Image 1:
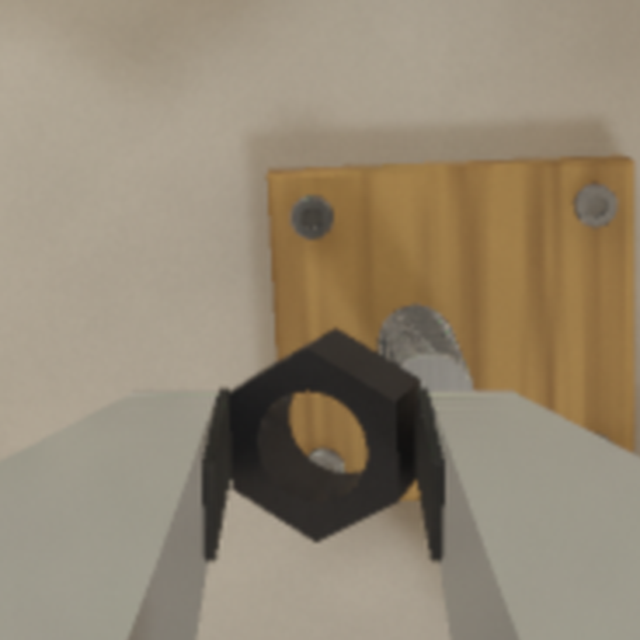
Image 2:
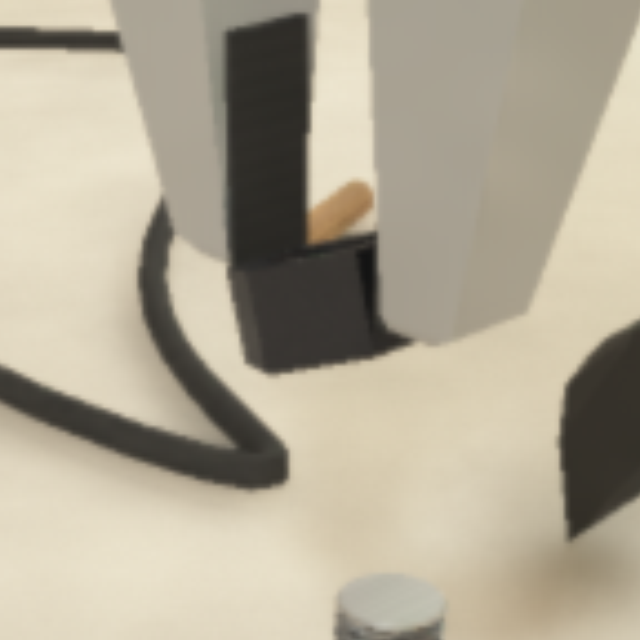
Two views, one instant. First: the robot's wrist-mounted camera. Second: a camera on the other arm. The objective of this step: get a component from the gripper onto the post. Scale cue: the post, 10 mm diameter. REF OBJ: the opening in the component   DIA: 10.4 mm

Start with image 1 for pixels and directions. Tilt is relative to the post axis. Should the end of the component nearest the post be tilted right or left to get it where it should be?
left
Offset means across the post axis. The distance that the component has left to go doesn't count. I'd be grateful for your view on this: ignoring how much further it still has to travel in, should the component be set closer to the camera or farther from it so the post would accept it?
farther
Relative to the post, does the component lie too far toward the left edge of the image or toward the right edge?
It lies too far toward the left edge.
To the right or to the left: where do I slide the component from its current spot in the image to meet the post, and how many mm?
To the right, 9.5 mm
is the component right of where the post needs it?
no
